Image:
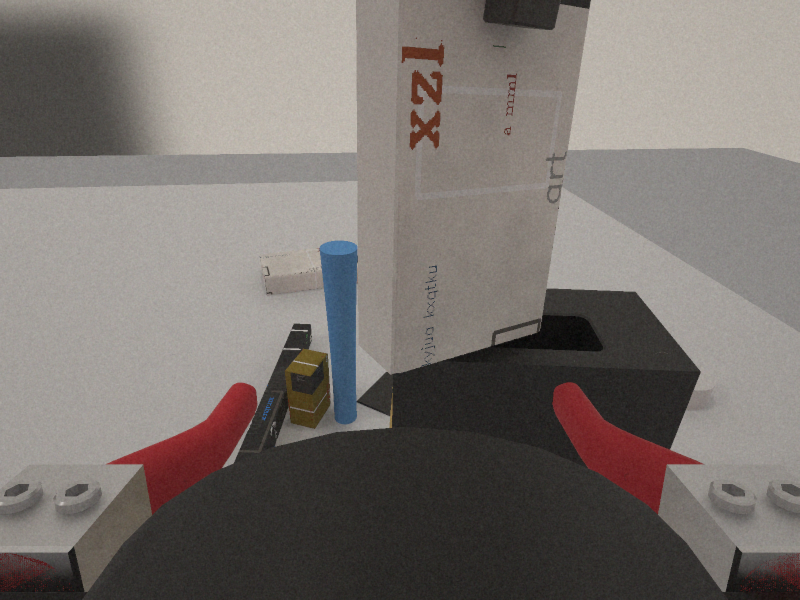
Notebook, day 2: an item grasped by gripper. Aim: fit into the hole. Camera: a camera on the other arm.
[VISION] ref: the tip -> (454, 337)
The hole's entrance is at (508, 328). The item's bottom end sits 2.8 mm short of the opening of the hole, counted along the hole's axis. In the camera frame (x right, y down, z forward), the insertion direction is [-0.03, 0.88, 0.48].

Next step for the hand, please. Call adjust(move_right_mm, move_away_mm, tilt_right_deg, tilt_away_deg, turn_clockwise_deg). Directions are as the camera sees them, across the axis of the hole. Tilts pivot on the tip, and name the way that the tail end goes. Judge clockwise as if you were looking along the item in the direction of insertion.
adjust(18.6, 15.2, 1, -6, 33)
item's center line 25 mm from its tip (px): (459, 268)
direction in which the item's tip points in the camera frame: [-0.03, 0.92, 0.39]
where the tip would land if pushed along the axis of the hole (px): (453, 344)
